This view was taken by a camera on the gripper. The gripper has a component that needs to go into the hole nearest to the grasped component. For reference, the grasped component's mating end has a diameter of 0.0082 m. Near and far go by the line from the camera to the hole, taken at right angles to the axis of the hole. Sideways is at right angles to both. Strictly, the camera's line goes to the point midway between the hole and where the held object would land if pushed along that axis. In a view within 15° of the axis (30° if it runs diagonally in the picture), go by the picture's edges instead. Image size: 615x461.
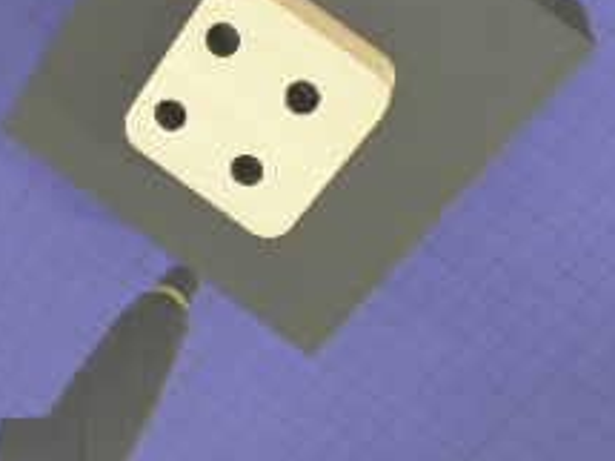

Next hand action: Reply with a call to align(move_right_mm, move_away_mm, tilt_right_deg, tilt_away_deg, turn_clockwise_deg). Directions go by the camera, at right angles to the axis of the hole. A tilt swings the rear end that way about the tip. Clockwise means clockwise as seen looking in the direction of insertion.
align(0.0, 0.0, 0, 0, 0)
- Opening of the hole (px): (246, 170)
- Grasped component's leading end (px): (179, 281)
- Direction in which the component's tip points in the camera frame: [0.31, -0.38, 0.87]
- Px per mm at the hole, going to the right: 3.7
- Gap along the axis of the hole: 69 mm
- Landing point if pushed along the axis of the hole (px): (246, 170)
